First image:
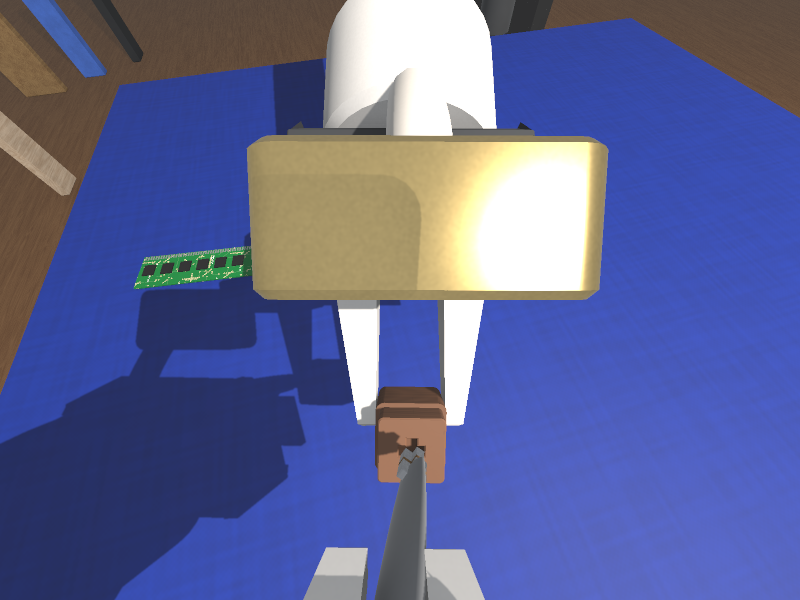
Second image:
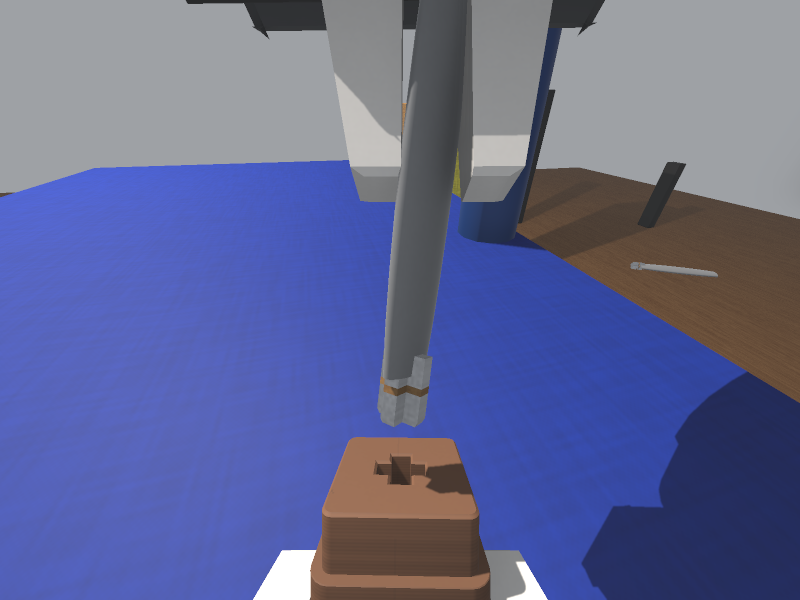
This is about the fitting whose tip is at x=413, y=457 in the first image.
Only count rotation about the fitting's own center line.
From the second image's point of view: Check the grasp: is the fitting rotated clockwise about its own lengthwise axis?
Yes
